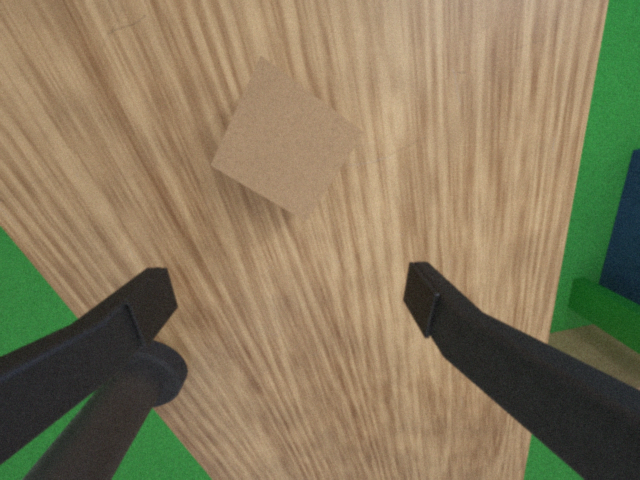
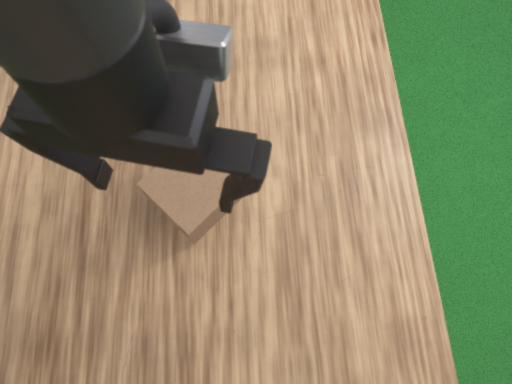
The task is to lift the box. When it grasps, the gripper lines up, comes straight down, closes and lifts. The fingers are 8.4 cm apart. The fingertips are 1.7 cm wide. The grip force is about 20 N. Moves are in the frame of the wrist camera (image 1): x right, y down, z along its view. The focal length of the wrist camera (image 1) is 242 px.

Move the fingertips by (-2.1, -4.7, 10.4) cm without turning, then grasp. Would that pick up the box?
No.
